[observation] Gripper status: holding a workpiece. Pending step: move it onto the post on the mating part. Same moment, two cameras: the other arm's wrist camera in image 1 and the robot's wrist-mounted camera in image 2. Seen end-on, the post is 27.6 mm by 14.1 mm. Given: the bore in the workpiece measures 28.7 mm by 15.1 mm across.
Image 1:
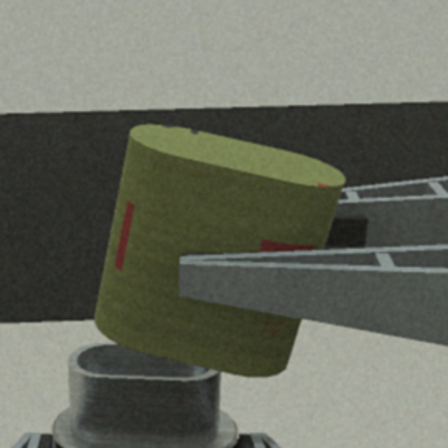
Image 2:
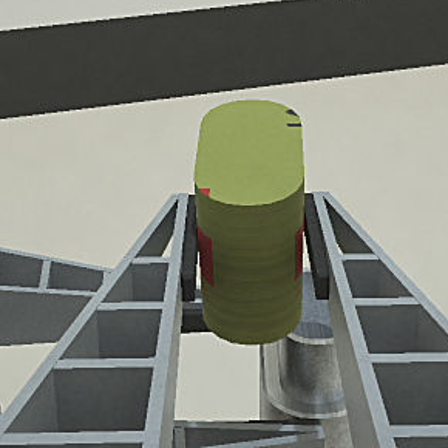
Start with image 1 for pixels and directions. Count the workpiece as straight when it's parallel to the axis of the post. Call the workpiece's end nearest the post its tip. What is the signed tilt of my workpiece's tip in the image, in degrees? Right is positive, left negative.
-11°

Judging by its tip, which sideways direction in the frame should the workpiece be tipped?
Right

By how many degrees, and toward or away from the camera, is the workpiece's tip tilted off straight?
2 degrees, away from the camera.

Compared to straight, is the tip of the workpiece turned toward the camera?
No

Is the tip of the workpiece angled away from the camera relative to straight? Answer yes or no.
yes

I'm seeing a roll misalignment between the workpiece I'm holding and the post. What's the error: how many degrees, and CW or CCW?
3° CW

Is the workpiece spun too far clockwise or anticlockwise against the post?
clockwise

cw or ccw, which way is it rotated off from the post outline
cw

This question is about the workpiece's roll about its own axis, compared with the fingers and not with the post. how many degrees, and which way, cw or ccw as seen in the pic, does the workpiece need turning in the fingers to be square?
3° ccw

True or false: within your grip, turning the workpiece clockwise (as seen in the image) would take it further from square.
True

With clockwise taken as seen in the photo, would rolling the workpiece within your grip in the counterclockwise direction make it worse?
No

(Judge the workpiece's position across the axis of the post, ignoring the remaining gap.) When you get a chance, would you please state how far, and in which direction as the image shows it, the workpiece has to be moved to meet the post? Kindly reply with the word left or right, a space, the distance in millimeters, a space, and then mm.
left 7.8 mm

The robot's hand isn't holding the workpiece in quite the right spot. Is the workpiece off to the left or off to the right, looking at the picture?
It's off to the right.

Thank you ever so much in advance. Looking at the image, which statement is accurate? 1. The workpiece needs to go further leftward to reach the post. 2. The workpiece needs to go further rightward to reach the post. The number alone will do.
1

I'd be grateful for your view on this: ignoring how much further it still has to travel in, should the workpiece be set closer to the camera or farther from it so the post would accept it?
farther

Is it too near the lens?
Yes

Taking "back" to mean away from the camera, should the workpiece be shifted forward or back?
back
